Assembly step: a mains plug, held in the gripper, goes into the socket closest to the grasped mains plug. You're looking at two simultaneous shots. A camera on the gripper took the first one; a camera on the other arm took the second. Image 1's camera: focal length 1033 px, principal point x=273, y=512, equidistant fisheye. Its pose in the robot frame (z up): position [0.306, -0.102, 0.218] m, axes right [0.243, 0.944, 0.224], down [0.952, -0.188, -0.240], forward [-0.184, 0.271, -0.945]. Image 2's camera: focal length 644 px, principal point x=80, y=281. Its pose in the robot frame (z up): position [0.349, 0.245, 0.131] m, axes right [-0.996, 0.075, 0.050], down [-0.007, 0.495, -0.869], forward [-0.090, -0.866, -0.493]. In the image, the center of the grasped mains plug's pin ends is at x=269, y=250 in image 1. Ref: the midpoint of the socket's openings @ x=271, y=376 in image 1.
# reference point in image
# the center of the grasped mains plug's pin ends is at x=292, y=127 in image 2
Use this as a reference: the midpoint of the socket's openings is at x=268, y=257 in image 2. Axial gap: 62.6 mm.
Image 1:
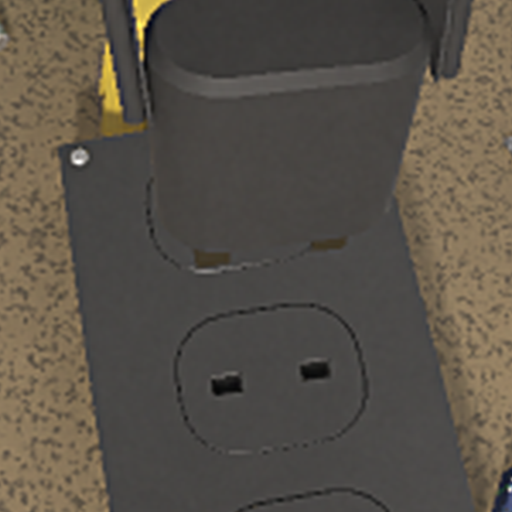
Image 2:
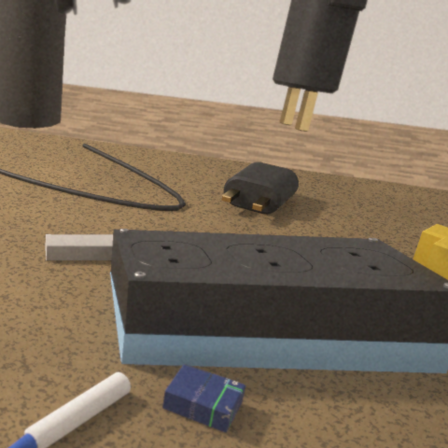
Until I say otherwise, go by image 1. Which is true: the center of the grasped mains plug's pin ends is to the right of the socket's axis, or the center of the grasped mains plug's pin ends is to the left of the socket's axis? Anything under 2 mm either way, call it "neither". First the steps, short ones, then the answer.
Tip at x=269, y=250, socket at x=271, y=376
Gap along the axis ≈ 62.6 mm
Pushed straight in, it lands at x=257, y=365
Its miss has a component of 15.3 px to the left
Scale that way ≈ 4.1 px/mm
Offset = 15.3 / 4.1 = 3.7 mm
=> left

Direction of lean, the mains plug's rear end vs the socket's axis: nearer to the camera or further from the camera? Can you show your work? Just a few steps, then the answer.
Tip at x=269, y=250
50 mm back along its center line: x=286, y=71
If it were straight, that would be at x=286, y=97
The difference has a component of 27.1 px further from the camera
At about 5.41 px/mm, that's 27.1 / 5.41 = 5.0 mm
Its rear end leans asin(5.0 / 50) = 6° that way, so its tip points nearer to the camera
=> further

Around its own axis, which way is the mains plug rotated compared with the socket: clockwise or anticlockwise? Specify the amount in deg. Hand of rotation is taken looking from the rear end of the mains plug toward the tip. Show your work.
Across its tip, its midline runs from x=194, y=260 to x=342, y=240
Matched to the socket, that would run from x=194, y=260 to x=342, y=240
So it's rolled about 0°
=> 0°

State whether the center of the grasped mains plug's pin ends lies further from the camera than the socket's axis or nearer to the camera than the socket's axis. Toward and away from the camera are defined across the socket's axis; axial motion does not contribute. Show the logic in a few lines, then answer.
Image 1: tip at x=269, y=250, socket at x=271, y=376
Image 2: tip at x=292, y=127, socket at x=268, y=257
Let g be the gap along the axis, d the offset away from image 1's camera, and s the offset to the right in image 1
s ≈ -3.7 mm
In image 1 it looks 23.6 mm out along the axis: 0.34 g + 0.94 d + 0.02 s = 23.6
In image 2 it looks 61.3 mm out along the axis: 0.96 g + 0.01 d - 0.27 s = 61.3
Solving: g = 62.8 mm, d = 2.5 mm
=> further
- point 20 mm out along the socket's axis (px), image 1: x=275, y=346
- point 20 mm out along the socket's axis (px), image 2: x=274, y=217
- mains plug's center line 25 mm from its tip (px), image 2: x=307, y=71
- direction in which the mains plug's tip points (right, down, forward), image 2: [-0.14, 0.93, 0.35]
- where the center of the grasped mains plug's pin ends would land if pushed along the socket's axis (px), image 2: x=273, y=255
